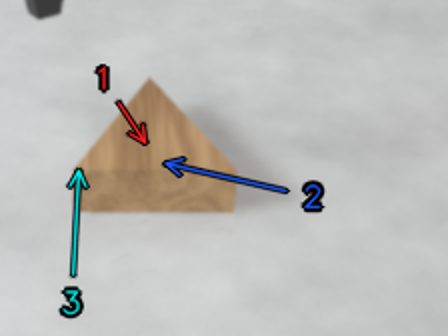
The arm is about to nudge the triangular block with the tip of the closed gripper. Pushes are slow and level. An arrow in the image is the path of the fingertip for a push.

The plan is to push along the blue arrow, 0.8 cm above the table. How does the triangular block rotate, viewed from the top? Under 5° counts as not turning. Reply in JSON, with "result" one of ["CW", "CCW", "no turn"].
{"result": "CW"}
